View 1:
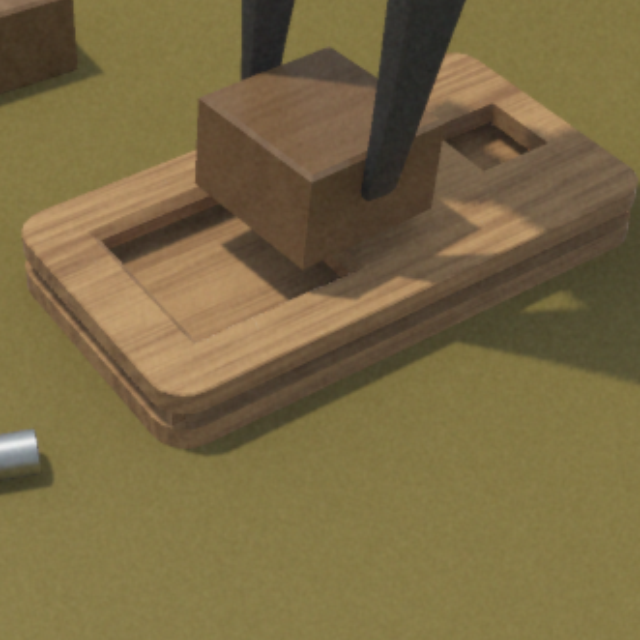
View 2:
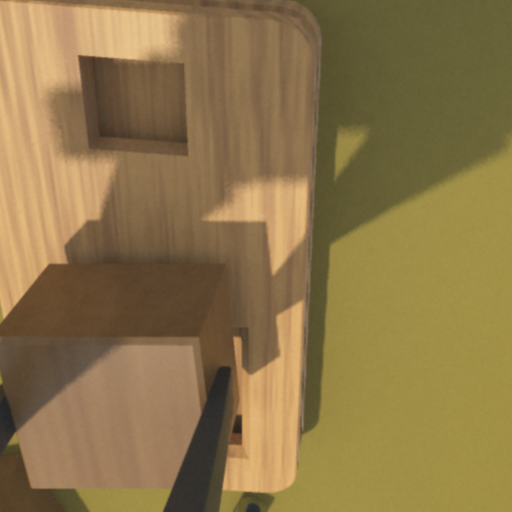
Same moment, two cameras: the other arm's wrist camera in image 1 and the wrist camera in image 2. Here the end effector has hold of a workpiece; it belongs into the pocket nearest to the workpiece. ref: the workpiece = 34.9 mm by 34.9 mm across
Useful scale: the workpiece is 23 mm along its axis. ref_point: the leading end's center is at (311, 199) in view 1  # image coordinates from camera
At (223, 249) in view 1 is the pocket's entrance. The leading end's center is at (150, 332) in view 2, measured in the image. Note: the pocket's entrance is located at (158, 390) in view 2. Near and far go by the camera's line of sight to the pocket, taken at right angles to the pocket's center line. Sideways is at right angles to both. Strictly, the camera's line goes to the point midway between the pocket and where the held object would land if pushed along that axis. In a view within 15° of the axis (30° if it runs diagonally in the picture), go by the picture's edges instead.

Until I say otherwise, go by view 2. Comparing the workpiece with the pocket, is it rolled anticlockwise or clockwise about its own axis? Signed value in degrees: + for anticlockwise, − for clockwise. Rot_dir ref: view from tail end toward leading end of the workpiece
4.6
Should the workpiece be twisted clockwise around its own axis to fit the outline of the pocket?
yes
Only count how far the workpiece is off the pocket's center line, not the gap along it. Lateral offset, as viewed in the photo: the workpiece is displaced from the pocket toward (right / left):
Left
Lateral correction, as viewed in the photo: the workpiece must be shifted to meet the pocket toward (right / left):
Right
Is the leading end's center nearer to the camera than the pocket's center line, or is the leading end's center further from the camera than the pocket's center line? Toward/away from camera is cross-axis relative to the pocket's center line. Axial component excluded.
nearer
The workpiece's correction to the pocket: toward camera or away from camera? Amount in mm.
Away from camera, 20.4 mm.
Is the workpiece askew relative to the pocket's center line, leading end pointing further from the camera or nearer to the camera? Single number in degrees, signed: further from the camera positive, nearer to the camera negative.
3.0
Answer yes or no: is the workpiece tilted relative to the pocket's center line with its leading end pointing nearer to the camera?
no
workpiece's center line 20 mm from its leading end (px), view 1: (320, 119)
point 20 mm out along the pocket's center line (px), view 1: (223, 171)
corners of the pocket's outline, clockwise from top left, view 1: (99, 233), (247, 172), (350, 265), (196, 334)
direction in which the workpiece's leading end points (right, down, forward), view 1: [-0.03, 0.76, 0.65]
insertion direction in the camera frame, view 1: [0.02, 0.74, 0.67]
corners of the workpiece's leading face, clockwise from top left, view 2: (56, 264), (222, 265), (236, 393), (84, 393)
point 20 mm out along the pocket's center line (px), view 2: (127, 471)
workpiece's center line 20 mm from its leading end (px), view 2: (114, 407)
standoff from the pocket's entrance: 0.0042 m
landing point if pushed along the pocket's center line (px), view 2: (156, 318)
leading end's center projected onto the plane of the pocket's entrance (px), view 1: (311, 215)
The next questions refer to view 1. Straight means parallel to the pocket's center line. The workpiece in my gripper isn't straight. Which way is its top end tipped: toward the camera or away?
Away from the camera.
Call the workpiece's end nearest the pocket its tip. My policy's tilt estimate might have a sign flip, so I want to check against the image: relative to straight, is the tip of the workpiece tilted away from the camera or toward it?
The tip is tilted toward the camera.
